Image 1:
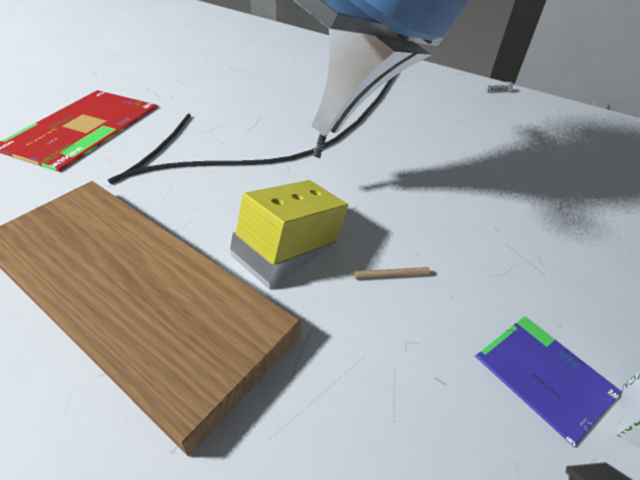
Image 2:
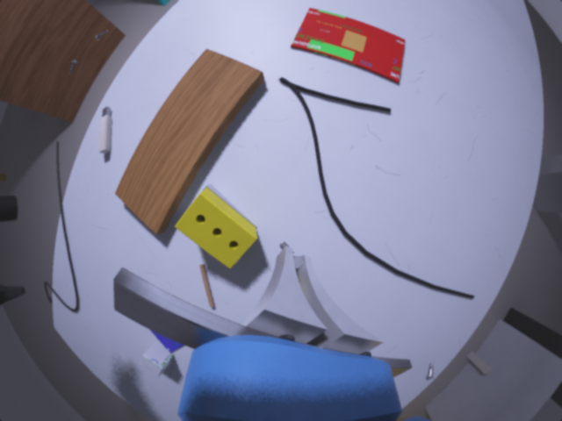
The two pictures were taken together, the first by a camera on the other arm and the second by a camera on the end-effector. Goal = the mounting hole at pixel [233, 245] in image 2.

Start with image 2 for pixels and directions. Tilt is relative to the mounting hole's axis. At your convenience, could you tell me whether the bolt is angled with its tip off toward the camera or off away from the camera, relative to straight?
Toward

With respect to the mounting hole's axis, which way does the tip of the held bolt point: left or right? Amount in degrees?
left, 8°

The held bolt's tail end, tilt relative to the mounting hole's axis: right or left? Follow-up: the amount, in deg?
right, 8°
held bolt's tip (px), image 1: x=316, y=157
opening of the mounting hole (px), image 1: x=315, y=192
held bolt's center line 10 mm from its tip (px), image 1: x=321, y=140
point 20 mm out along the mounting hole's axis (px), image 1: x=325, y=157
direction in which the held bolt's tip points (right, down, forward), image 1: [-0.27, 0.89, 0.37]
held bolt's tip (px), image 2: x=283, y=245
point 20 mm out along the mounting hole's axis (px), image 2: x=232, y=258
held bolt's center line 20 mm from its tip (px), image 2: x=294, y=259
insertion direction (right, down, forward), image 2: [-0.15, -0.24, 0.96]
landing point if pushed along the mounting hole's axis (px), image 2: x=281, y=240
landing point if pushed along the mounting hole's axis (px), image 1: x=313, y=169

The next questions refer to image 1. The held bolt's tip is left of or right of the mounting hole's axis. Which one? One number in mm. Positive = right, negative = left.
-4.4

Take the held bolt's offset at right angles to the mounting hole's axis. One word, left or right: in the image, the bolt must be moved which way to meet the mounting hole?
right
